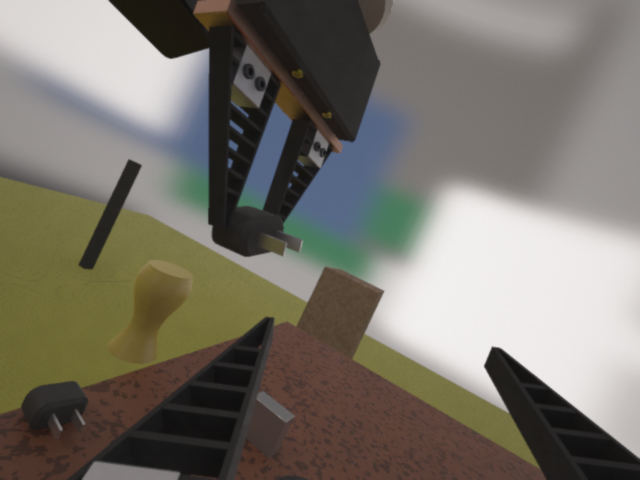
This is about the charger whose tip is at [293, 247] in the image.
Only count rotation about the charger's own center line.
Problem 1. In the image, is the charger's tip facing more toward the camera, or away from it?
Toward

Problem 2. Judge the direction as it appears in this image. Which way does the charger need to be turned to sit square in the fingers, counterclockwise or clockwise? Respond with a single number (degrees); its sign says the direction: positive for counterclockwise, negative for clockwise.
-18
